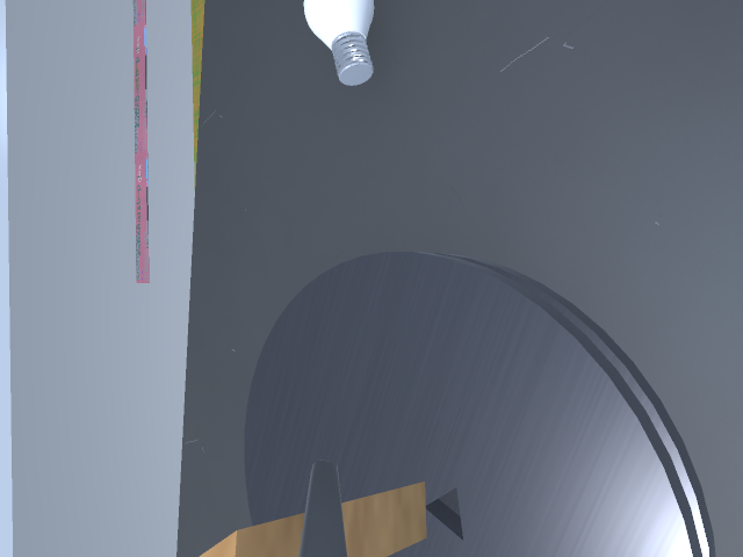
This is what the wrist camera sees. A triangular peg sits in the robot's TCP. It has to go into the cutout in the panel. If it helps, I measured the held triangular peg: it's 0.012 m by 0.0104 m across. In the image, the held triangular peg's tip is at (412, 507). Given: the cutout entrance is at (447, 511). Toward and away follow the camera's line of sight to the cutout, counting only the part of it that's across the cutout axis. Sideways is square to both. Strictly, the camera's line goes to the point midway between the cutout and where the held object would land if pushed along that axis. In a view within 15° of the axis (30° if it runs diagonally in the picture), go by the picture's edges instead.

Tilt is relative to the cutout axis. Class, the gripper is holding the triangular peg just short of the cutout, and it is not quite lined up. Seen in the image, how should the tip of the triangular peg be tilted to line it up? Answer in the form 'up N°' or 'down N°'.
up 5°

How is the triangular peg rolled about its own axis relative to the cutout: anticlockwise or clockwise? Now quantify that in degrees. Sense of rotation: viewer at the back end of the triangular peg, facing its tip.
Anticlockwise, 1°

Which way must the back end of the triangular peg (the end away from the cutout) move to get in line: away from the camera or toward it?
Away from the camera

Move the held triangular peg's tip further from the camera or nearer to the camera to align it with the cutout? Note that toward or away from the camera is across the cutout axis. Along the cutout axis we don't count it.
Further

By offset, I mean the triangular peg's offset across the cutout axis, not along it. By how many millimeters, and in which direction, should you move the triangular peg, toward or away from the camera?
5.3 mm away from the camera

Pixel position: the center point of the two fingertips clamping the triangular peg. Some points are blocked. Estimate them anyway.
(312, 507)

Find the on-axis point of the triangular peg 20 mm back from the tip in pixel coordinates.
(365, 523)

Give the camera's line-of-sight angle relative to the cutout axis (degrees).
41°

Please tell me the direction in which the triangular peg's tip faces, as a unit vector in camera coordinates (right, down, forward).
[0.54, 0.22, 0.81]

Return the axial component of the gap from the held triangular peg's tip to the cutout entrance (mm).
16.3 mm

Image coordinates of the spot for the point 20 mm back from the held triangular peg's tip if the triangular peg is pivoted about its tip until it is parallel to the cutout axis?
(353, 542)

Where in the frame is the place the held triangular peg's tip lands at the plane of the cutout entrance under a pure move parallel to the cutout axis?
(450, 485)

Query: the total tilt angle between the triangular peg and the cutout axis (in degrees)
15°
